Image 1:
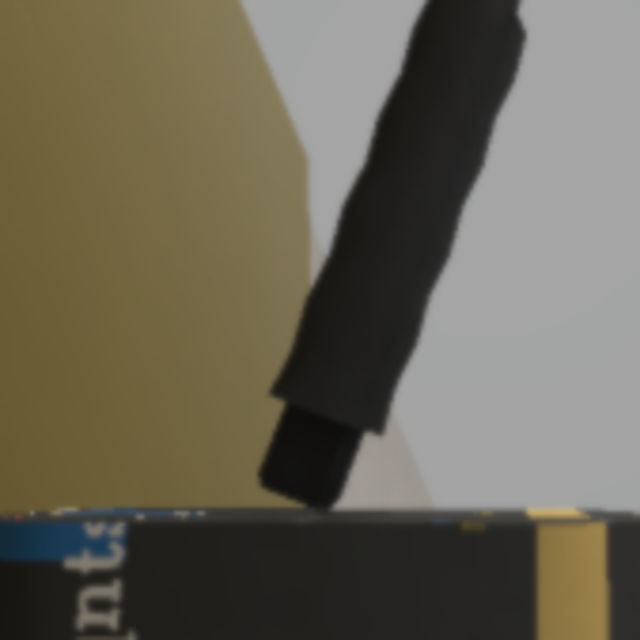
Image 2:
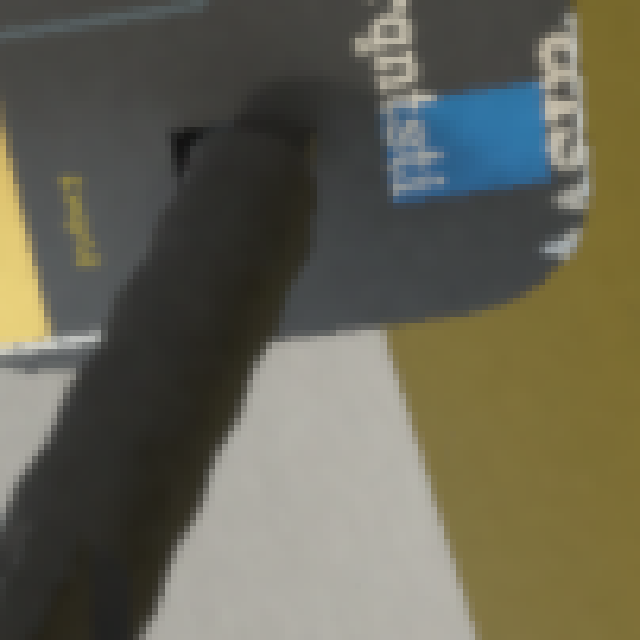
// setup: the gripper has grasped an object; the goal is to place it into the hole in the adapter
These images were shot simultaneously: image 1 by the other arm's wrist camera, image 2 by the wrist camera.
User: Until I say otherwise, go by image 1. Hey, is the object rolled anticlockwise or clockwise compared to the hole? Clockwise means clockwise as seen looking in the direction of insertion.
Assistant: Clockwise
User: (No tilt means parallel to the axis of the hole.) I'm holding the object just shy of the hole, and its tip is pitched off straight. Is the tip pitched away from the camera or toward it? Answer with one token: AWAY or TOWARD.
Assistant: AWAY
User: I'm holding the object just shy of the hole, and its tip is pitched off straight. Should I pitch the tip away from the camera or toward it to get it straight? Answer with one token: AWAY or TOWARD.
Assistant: TOWARD
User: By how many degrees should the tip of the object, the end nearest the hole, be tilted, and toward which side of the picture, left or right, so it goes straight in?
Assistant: 20° to the right
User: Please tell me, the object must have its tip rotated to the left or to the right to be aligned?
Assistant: To the right.
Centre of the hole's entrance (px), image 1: (351, 512)
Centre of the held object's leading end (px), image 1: (294, 499)
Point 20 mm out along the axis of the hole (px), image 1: (359, 231)
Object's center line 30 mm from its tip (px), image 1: (444, 108)
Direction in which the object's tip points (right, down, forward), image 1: [-0.34, 0.91, -0.22]
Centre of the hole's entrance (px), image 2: (216, 160)
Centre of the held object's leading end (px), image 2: (279, 146)
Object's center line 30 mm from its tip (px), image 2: (116, 485)
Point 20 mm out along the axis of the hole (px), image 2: (235, 369)
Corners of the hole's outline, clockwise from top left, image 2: (167, 130), (253, 117), (266, 189), (180, 202)
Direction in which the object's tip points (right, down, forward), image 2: [0.34, -0.48, 0.80]
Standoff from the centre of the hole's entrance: 0.0009 m
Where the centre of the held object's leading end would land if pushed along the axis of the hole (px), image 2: (278, 137)
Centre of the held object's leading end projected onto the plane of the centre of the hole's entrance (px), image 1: (294, 512)
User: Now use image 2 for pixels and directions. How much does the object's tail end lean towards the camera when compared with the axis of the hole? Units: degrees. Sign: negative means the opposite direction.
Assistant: 0
